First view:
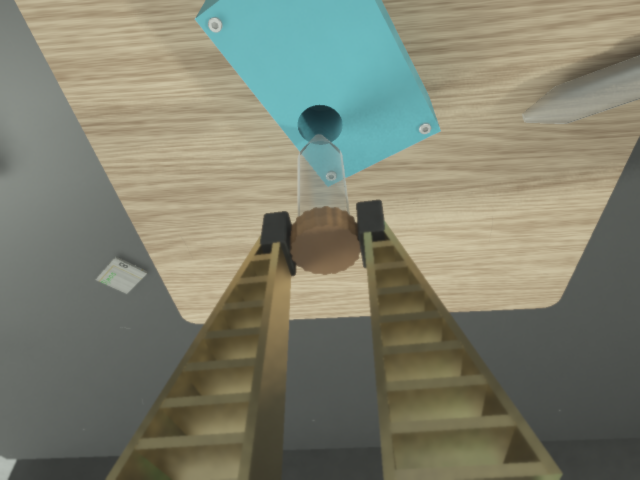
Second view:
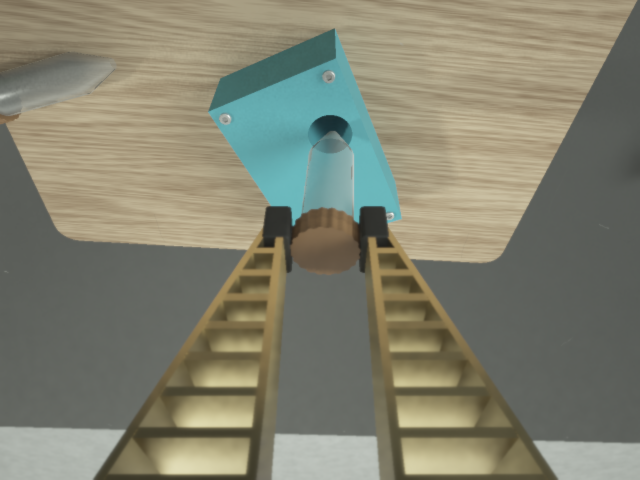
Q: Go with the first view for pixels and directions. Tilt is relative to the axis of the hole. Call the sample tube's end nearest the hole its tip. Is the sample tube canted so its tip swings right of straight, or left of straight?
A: Left
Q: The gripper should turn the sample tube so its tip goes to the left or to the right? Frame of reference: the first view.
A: So the tip goes to the right.
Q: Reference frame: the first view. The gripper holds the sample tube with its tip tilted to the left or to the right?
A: The tip is tilted to the left.
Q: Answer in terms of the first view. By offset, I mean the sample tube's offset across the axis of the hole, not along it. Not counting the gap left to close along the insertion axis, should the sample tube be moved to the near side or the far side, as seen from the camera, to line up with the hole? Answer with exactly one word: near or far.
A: near
